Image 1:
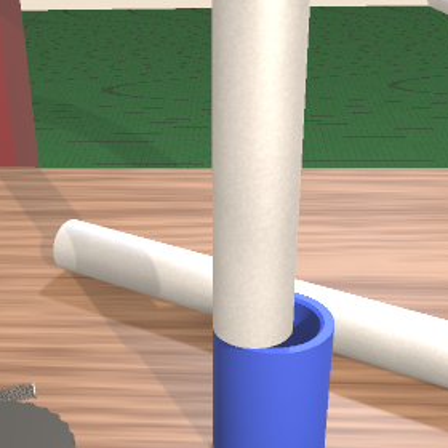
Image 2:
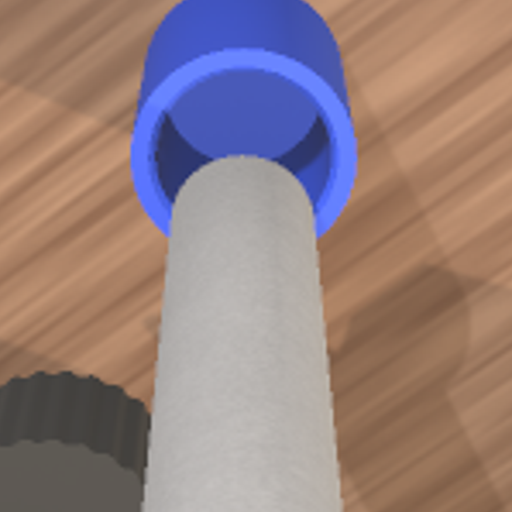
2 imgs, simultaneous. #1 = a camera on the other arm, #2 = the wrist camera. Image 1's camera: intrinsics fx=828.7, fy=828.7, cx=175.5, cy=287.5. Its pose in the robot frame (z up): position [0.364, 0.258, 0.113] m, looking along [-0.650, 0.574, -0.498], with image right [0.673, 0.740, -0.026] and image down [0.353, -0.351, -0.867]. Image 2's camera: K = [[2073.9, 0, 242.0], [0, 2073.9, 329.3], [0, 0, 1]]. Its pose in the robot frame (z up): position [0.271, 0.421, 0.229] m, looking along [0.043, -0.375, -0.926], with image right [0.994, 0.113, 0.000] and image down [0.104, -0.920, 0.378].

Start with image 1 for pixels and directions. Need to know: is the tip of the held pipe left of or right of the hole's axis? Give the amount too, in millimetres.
3.7 mm left
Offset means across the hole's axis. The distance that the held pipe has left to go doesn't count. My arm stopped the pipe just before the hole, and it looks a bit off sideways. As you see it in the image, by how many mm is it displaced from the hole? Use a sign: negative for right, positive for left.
+3.7 mm
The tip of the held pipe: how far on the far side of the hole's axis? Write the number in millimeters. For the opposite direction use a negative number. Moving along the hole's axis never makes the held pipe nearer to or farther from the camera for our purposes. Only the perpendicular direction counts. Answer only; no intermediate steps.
-5.1
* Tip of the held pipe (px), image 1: (252, 326)
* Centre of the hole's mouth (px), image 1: (273, 319)
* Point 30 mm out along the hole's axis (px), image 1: (278, 168)
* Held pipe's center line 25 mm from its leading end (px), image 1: (255, 199)
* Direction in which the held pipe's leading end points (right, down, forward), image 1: [0.03, 0.87, 0.50]
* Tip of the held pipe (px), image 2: (242, 224)
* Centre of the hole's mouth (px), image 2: (243, 159)
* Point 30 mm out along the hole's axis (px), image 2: (243, 264)
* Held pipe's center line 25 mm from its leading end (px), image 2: (242, 316)
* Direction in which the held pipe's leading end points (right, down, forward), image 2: [0.00, -0.38, 0.93]
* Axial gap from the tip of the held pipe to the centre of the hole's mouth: 1.6 mm
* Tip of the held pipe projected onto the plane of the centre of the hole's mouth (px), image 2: (242, 218)
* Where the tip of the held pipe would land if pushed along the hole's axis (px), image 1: (252, 333)
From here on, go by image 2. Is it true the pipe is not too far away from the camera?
No
